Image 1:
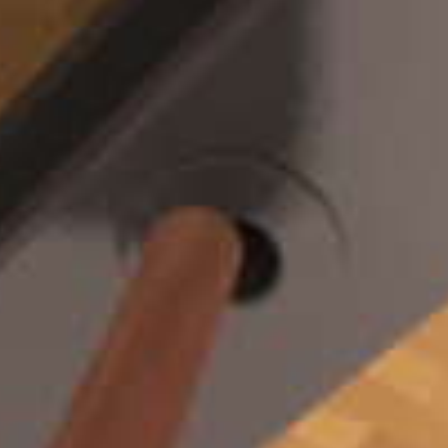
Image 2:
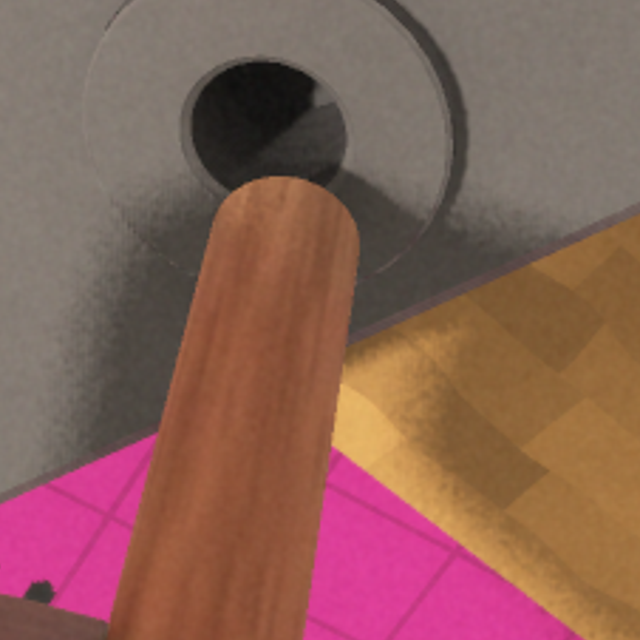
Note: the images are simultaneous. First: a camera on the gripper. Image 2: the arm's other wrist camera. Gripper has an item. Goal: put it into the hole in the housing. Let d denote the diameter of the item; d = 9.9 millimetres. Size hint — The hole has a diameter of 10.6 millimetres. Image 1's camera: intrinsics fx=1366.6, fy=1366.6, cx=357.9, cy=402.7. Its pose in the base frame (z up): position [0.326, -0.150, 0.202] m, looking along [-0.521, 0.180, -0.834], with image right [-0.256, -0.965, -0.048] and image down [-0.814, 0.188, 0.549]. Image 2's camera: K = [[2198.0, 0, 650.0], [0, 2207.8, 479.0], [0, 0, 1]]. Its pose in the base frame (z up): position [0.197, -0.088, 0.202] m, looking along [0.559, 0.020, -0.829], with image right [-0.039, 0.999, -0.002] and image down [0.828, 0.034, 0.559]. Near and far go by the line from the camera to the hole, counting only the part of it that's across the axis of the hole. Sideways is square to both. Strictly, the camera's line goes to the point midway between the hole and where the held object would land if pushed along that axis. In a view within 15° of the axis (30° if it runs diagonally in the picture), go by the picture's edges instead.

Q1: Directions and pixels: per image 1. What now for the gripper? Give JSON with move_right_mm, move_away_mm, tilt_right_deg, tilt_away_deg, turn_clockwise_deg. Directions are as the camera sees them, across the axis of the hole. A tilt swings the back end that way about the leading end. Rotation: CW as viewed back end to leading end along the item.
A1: {"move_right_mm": 4.1, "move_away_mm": 3.4, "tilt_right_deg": 2, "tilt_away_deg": -1, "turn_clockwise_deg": 0}
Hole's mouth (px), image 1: [232, 263]
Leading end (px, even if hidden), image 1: [199, 243]
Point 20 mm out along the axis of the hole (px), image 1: [207, 356]
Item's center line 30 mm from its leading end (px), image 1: [136, 392]
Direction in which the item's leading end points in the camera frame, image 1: [0.09, -0.54, 0.83]
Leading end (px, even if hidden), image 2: [287, 233]
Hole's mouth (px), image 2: [267, 138]
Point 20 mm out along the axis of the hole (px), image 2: [218, 282]
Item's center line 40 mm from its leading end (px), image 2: [213, 599]
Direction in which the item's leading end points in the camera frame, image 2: [-0.04, -0.57, 0.82]
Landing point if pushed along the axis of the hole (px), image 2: [295, 206]
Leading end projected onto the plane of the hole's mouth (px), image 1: [204, 227]
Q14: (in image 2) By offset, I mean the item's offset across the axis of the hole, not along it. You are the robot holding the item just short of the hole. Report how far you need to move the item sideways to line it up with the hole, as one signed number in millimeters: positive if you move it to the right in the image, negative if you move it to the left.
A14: -3.2 mm
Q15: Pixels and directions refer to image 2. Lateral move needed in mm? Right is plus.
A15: -3.2 mm
